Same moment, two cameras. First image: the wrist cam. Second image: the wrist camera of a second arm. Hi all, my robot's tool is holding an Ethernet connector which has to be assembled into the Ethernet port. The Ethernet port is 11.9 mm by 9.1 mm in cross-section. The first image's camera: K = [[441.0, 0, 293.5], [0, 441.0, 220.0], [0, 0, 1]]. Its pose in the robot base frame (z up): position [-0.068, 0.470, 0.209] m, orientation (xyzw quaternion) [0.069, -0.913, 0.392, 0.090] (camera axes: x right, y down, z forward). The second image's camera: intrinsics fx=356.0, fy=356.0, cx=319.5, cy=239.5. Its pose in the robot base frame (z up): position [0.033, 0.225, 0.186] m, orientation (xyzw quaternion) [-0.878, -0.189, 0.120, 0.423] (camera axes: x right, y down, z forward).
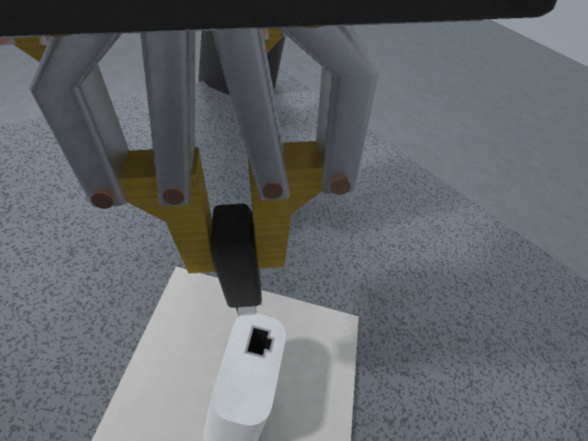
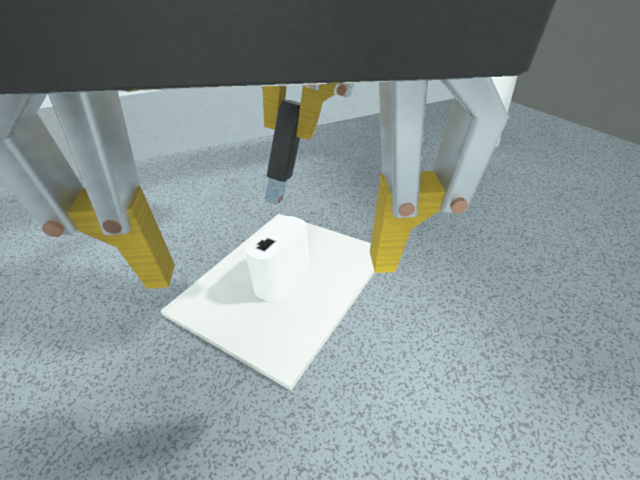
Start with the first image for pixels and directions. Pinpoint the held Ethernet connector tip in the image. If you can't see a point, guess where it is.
[247, 299]
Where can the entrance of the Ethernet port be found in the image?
[258, 341]
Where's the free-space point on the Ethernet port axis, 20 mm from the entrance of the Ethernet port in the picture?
[266, 314]
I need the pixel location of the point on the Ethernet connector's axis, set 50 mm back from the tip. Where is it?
[233, 236]
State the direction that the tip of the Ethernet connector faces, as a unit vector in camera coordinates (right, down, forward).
[-0.02, 0.49, 0.87]
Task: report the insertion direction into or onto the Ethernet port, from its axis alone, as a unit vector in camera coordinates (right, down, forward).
[-0.22, 0.70, 0.68]
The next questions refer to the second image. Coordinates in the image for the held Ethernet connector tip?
[274, 200]
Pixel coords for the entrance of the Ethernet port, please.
[266, 244]
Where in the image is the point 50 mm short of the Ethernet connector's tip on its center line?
[291, 114]
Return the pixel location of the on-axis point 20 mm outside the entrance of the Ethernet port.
[261, 219]
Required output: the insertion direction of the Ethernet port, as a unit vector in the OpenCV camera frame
[0.05, 0.79, 0.61]
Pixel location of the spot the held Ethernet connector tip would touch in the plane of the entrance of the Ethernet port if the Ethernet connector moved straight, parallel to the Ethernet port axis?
[281, 244]
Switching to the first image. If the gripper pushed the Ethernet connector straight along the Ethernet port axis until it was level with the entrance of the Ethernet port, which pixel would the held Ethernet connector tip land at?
[235, 346]
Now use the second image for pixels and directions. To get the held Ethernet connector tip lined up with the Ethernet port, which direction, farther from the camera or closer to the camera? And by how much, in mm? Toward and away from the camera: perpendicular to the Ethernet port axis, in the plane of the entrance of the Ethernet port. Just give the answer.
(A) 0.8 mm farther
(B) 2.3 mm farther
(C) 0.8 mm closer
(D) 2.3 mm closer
B
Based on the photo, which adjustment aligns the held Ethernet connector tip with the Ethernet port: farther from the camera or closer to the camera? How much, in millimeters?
Farther, 2.3 mm
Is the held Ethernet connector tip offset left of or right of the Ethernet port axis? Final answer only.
Right
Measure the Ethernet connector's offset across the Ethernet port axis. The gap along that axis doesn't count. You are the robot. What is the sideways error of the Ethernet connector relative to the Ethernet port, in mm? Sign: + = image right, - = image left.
+9.8 mm
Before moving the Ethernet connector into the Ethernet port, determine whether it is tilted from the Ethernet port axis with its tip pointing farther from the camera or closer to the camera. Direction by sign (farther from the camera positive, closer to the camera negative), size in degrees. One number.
-8
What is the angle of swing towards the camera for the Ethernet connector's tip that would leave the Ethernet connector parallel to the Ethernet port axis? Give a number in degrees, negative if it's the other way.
-8
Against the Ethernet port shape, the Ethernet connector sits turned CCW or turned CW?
CCW
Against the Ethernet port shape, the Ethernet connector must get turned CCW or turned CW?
CW
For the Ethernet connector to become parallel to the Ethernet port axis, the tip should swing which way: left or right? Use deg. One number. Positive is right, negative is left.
18
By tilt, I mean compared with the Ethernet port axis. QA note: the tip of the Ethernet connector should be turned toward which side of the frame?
Right
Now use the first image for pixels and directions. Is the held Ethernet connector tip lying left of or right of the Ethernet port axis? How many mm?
Left, 8.6 mm
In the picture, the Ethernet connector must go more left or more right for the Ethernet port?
More right
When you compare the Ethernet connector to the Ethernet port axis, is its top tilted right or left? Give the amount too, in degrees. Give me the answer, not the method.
Left, 8°
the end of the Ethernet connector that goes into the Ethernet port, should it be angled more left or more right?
left
